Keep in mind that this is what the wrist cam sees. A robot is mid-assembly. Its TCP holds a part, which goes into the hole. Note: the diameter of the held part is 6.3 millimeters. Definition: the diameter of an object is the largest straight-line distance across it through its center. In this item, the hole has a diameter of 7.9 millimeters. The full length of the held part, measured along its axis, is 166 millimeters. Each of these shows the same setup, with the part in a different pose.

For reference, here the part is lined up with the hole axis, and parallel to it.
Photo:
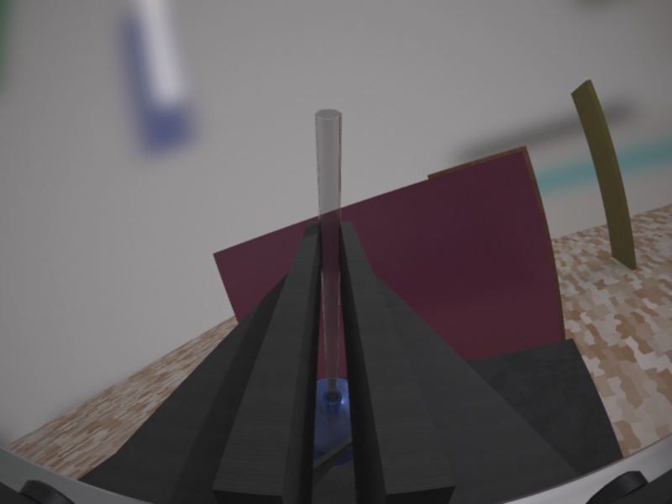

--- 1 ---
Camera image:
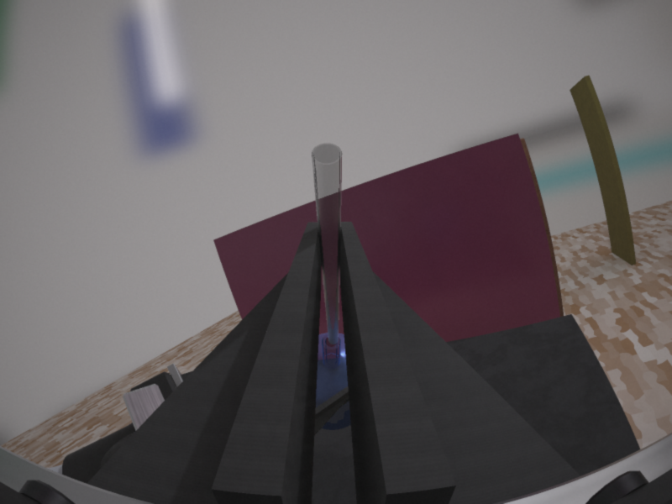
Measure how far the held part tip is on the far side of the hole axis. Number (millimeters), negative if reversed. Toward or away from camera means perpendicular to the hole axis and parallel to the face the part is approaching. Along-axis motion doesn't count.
+0.4
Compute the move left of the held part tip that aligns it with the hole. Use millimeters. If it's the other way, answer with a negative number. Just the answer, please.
+1.4
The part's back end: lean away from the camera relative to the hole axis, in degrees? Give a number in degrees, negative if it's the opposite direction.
-16
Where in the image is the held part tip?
(333, 339)

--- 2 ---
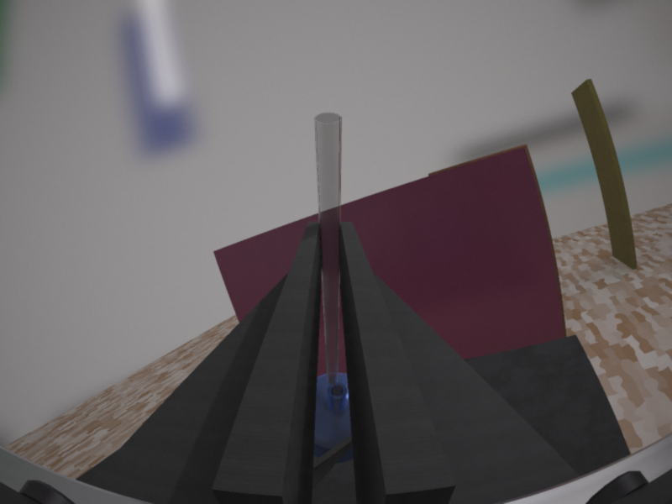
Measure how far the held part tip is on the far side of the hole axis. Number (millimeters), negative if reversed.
+3.0
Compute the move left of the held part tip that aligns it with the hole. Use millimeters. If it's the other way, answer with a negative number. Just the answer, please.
-2.9
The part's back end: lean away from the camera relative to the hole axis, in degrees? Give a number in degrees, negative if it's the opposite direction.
-2
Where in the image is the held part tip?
(332, 380)
